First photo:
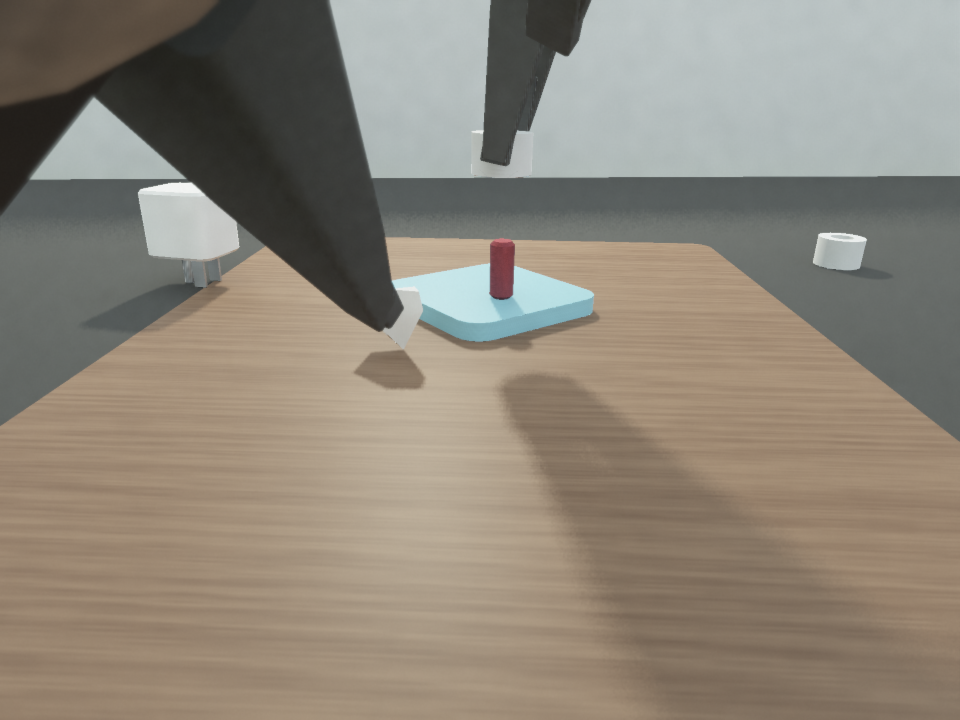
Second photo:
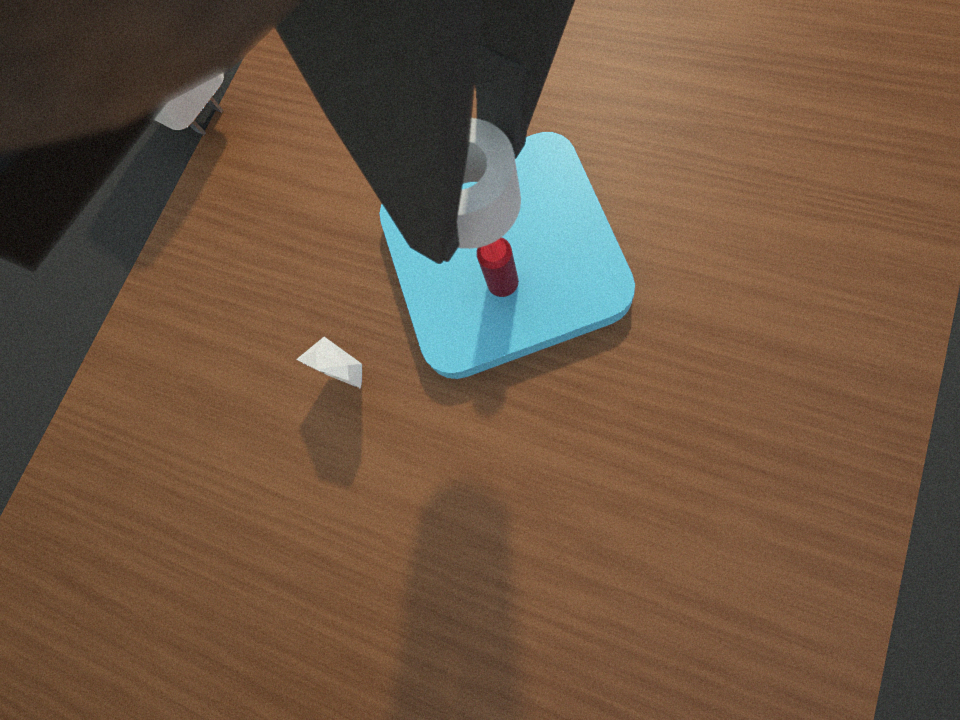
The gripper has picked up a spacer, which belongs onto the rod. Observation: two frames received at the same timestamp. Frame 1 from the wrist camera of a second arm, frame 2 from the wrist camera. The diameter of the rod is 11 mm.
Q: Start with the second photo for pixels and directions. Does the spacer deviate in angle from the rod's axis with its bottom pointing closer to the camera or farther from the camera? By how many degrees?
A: 0°
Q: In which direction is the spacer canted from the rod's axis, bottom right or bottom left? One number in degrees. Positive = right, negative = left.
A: 0
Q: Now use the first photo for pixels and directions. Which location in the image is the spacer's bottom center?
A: (501, 174)
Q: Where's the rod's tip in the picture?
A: (502, 240)
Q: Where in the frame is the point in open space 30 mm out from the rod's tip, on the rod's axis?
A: (504, 170)
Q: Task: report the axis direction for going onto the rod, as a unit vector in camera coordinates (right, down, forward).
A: [-0.01, 0.92, 0.38]
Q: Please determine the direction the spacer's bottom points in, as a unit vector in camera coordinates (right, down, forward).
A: [-0.01, 0.92, 0.38]
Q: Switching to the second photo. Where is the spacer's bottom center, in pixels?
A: (471, 204)
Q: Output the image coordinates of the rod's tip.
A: (493, 250)
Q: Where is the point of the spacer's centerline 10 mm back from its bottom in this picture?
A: (464, 182)
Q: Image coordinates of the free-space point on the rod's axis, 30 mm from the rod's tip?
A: (477, 196)
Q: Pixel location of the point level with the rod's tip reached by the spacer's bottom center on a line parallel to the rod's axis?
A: (487, 253)
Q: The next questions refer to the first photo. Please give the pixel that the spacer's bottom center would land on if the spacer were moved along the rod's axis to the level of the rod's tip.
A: (499, 241)
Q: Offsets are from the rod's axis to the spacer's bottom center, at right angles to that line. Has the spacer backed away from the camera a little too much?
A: No
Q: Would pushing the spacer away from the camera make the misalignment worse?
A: No
